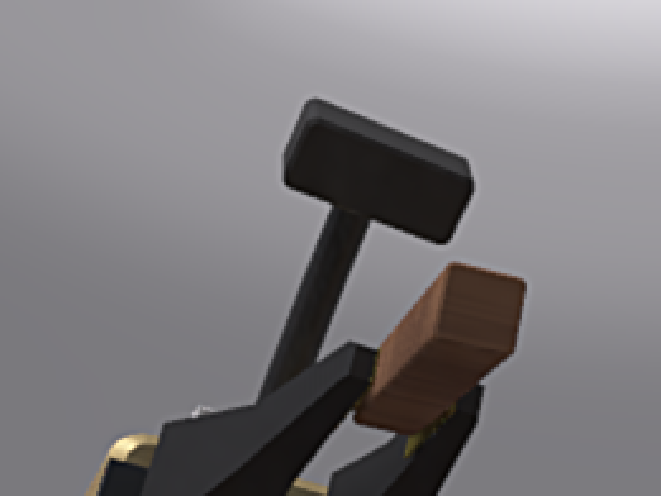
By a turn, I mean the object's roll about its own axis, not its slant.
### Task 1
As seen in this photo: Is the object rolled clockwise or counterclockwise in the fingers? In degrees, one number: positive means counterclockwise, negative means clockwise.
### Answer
4.2
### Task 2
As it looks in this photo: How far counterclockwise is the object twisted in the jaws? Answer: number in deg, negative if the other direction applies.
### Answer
4.2
